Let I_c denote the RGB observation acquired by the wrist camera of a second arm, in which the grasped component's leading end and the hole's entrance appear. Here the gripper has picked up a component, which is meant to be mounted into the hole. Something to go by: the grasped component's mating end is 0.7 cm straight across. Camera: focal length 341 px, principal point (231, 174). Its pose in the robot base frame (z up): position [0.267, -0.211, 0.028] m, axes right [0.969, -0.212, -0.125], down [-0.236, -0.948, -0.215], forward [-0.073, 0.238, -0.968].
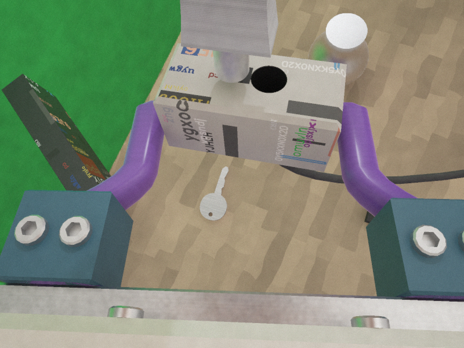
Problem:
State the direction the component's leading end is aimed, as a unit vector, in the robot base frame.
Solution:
[-0.14, -0.24, -0.96]
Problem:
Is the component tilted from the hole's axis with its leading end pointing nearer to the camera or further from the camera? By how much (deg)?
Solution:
0°
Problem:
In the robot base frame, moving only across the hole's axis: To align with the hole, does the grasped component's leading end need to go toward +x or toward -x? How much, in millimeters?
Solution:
+x, 7.5 mm
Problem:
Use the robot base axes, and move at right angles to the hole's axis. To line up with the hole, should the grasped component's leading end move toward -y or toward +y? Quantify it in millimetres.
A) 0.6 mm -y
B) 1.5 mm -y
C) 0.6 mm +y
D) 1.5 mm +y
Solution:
B
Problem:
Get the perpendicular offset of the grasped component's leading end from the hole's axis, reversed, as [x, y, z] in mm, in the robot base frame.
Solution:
[7.5, -1.5, -0.7]
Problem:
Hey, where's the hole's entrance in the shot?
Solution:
(268, 79)
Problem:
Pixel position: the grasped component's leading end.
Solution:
(232, 70)
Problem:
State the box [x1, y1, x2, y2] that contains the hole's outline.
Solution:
[251, 66, 286, 92]
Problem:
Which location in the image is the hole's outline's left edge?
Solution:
(251, 79)
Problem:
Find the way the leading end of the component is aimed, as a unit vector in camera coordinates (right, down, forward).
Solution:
[0.04, 0.47, 0.88]
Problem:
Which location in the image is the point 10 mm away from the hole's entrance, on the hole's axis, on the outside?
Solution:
(271, 40)
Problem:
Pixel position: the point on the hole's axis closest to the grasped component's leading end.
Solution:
(269, 69)
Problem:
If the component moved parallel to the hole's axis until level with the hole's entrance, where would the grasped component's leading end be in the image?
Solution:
(232, 80)
